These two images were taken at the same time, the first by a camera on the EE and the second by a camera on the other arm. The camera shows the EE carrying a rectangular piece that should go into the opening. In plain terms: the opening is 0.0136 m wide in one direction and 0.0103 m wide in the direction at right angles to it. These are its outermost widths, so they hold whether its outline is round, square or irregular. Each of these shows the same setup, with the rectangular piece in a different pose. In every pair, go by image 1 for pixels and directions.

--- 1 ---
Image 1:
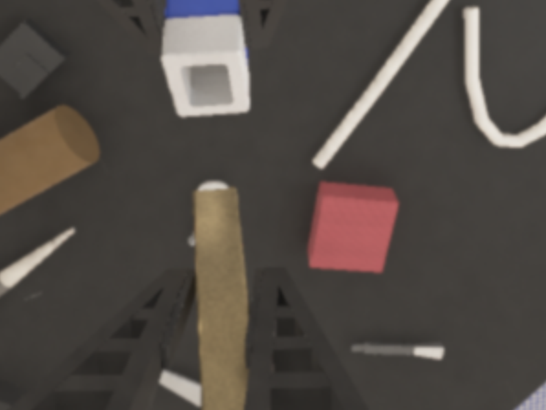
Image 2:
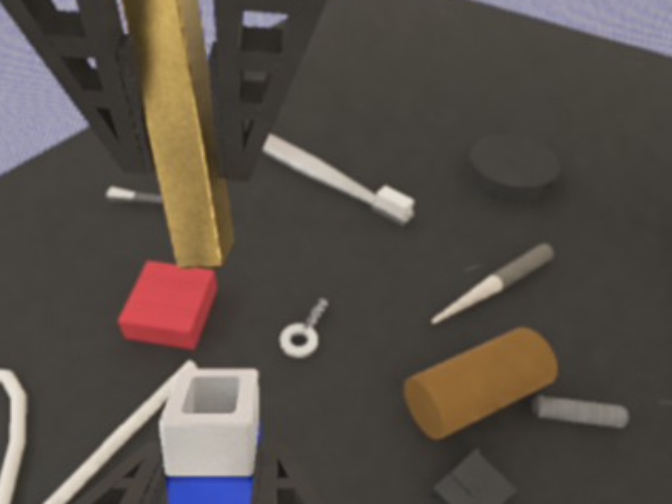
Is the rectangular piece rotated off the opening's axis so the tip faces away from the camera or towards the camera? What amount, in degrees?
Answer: away, 8°
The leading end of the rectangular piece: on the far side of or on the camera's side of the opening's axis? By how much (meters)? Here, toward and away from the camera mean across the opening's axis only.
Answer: far side, 0.0087 m
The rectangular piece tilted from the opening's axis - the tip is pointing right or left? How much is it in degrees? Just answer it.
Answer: left, 4°
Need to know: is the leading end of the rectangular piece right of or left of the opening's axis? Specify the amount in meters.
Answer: right, 0.0020 m

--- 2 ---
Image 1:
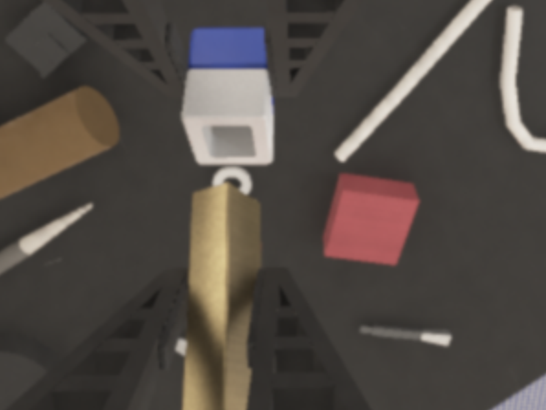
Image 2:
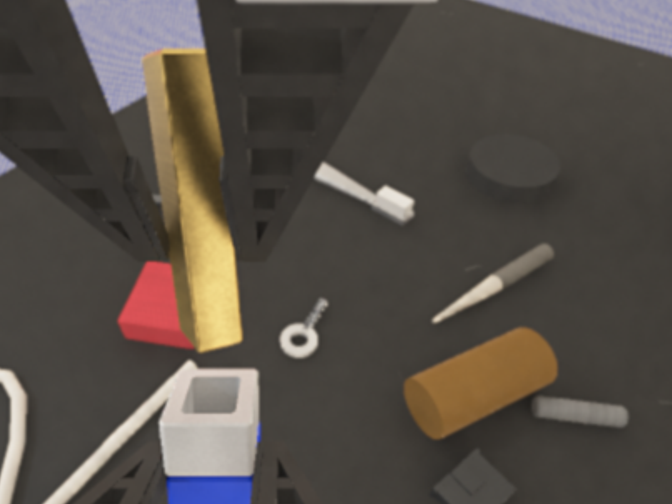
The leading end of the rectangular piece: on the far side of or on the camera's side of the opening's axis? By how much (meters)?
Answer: far side, 0.0016 m
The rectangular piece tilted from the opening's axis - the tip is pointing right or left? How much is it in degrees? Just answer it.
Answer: left, 3°
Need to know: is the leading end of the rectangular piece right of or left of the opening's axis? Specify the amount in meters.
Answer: right, 0.0002 m

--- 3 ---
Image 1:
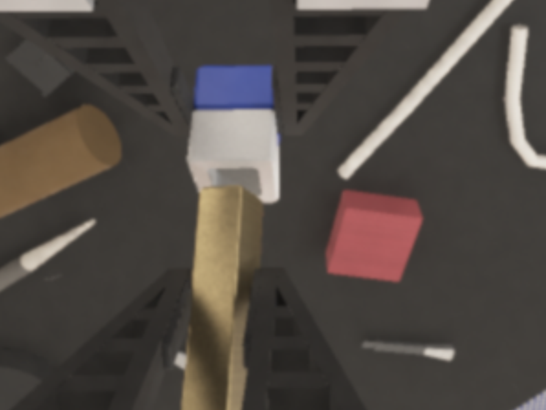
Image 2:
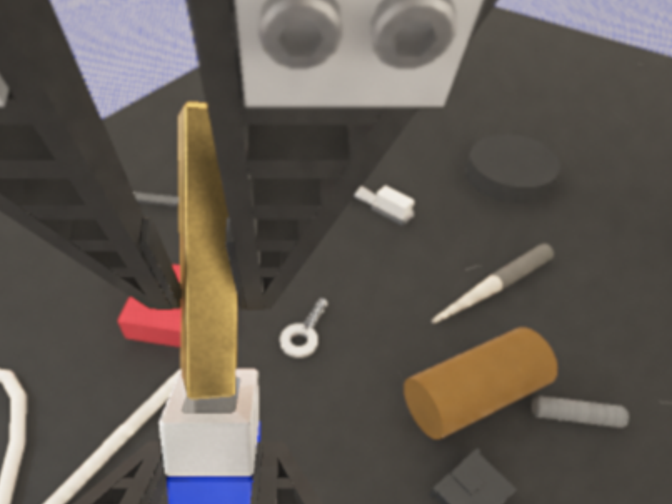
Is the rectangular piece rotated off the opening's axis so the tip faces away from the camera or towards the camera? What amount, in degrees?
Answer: towards, 11°
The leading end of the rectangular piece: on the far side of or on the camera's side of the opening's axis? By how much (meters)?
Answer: camera's side, 0.0042 m
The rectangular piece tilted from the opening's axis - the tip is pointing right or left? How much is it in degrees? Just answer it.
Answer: 0°
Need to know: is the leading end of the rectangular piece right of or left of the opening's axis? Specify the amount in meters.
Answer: left, 0.0004 m

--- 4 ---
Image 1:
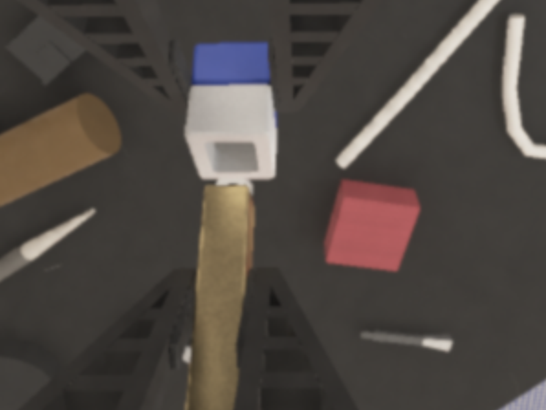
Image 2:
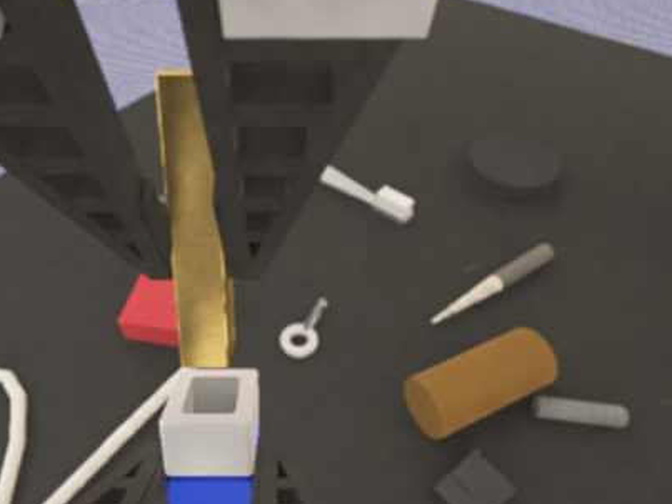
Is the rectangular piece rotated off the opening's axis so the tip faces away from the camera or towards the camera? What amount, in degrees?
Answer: 0°
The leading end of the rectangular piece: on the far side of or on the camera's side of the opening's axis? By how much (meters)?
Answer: 0.0000 m
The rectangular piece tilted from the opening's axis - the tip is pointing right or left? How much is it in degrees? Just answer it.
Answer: 0°
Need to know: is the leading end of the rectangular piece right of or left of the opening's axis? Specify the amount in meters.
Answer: 0.0000 m

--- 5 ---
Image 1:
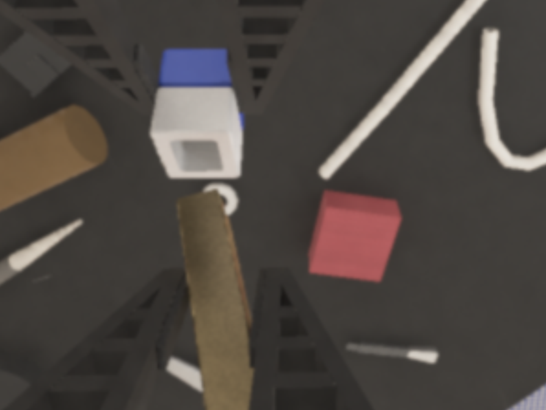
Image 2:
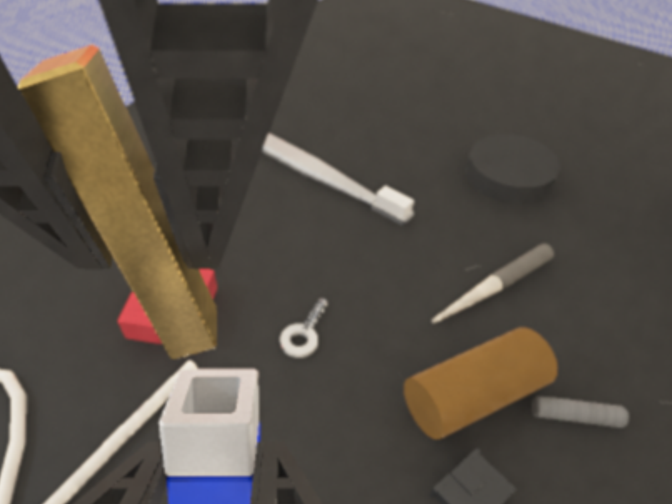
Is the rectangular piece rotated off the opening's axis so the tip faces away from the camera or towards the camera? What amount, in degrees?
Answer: away, 19°
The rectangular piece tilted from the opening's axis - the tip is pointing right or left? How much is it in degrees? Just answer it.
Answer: left, 11°
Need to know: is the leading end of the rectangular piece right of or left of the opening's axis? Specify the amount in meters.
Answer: right, 0.0023 m
